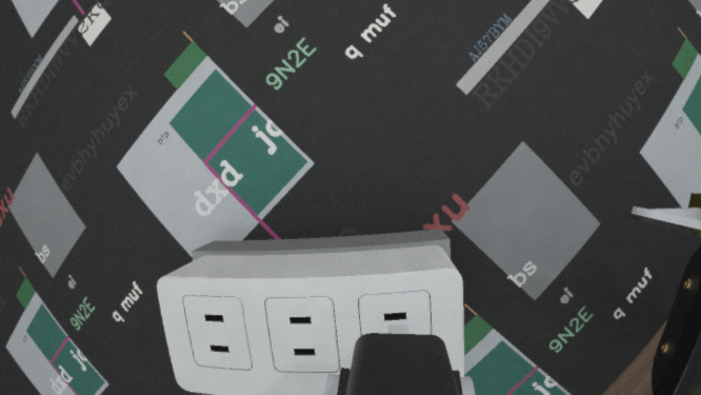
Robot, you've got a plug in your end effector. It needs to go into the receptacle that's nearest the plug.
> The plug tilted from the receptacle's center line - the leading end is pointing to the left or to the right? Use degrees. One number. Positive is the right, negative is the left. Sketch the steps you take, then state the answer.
Leading end at (397, 343)
20 mm back along its center line: (398, 375)
If it were straight, that would be at (399, 373)
The difference has a component of 1.2 px to the left
At about 3.63 px/mm, that's 1.2 / 3.63 = 0.3 mm
Its back end leans asin(0.3 / 20) = 1° that way, so its leading end points to the right
Final answer: 1
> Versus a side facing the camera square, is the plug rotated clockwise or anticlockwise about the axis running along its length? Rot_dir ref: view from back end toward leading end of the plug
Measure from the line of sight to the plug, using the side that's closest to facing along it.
Clockwise
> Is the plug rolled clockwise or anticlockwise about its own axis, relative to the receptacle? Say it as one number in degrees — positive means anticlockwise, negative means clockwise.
-7
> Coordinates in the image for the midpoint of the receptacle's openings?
(396, 333)
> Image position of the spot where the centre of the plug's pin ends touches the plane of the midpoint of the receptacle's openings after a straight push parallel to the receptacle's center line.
(396, 333)
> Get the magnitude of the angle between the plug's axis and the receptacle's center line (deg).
2
